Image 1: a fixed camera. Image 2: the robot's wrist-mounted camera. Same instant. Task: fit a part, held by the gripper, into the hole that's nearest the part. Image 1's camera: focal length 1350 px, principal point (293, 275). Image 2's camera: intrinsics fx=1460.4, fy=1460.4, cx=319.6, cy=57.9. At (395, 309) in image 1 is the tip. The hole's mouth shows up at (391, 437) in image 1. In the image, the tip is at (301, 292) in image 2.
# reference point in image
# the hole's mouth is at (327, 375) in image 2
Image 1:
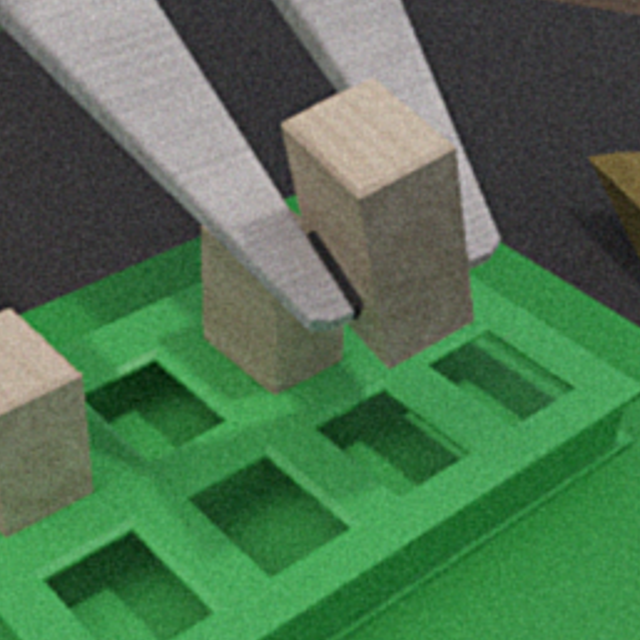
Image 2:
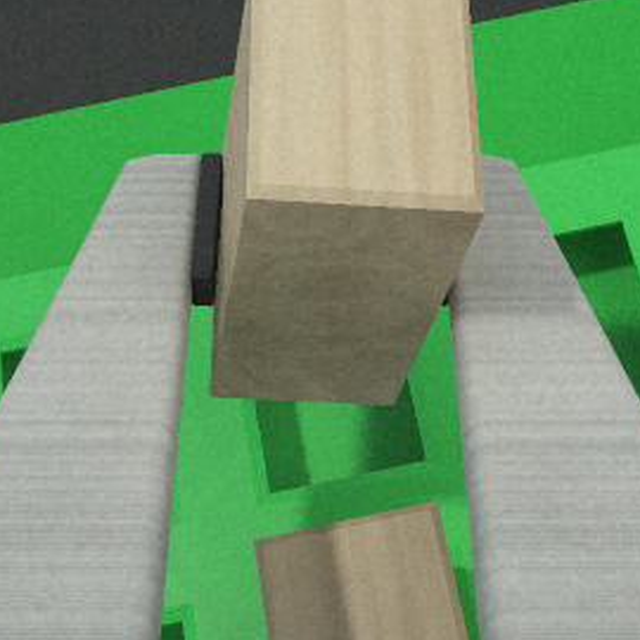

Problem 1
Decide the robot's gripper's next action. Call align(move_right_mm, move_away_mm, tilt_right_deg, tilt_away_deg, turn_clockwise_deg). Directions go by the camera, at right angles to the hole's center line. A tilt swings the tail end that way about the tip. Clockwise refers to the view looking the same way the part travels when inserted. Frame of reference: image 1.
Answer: align(1.3, -1.2, 9, 10, -10)
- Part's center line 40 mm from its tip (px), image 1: (367, 144)
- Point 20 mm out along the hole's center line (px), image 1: (398, 358)
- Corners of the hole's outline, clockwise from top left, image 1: (313, 423), (383, 384), (471, 450), (400, 494)
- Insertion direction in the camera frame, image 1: [-0.02, 0.81, 0.59]
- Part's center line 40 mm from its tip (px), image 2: (359, 85)
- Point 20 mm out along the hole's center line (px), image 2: (309, 314)
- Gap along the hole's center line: 30.6 mm
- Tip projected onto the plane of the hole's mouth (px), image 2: (330, 389)
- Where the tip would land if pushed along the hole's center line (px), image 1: (385, 432)
